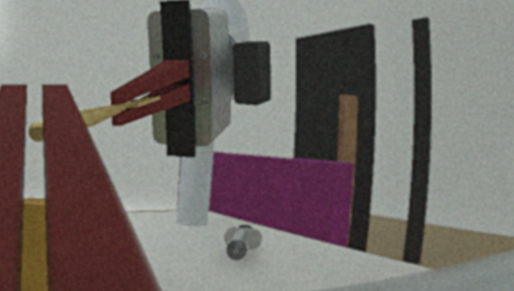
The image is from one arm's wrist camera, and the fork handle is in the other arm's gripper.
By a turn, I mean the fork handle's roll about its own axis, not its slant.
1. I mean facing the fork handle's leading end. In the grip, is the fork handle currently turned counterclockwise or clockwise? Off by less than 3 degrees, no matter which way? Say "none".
counterclockwise
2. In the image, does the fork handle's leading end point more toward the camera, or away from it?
toward
